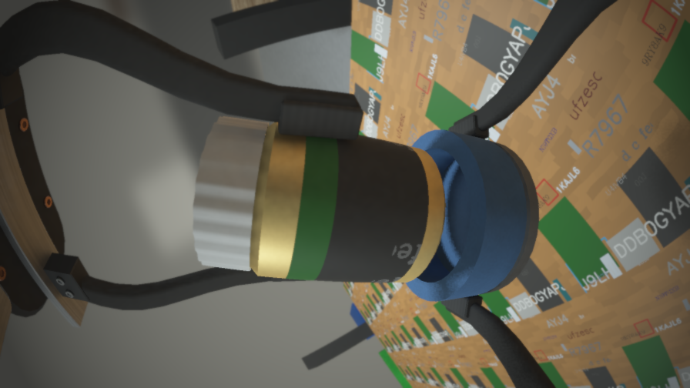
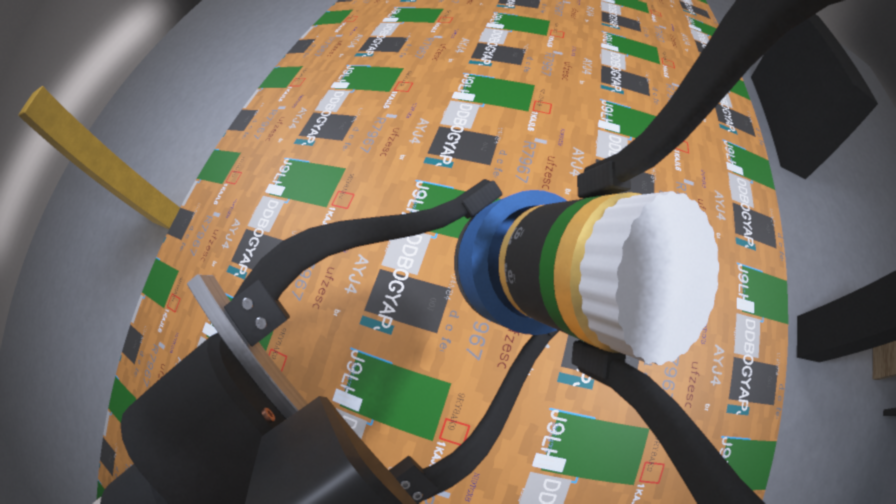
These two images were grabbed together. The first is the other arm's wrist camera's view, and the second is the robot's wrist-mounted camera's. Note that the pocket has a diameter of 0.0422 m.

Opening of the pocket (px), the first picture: [426, 215]
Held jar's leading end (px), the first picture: [408, 215]
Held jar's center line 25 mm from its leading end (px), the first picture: [327, 205]
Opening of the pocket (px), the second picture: [540, 262]
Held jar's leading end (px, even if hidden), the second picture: [549, 262]
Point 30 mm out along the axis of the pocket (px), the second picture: [590, 262]
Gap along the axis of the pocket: 6.6 mm
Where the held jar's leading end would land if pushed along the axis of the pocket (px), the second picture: [539, 262]
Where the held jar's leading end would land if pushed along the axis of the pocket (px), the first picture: [426, 216]

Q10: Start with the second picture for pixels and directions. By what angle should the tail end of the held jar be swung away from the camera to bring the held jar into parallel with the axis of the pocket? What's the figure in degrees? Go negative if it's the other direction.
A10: -1

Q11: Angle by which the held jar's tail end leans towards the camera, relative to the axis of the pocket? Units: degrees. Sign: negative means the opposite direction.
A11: -1

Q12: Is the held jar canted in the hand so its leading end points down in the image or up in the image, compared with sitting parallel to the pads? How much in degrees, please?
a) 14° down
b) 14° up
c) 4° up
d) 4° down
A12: c

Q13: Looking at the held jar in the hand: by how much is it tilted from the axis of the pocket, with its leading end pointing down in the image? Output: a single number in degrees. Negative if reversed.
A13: -4

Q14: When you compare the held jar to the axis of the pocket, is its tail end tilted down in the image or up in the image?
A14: Down

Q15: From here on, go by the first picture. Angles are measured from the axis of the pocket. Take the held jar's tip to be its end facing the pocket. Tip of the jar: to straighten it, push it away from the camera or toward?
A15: Toward
